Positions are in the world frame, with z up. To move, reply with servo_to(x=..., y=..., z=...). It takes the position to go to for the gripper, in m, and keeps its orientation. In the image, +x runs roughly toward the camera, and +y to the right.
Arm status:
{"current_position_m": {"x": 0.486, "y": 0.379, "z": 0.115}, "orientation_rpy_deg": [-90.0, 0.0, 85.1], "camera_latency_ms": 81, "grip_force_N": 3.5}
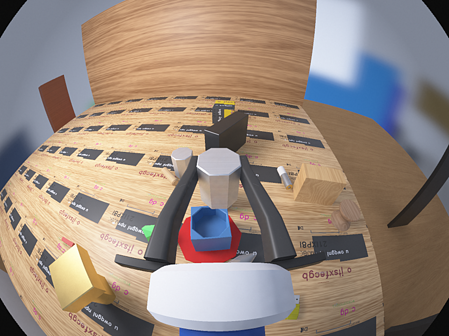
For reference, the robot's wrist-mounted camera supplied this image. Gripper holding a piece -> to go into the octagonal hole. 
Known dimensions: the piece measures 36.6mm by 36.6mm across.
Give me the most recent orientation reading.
[-90.0, 0.0, 85.1]
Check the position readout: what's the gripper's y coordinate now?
0.379 m
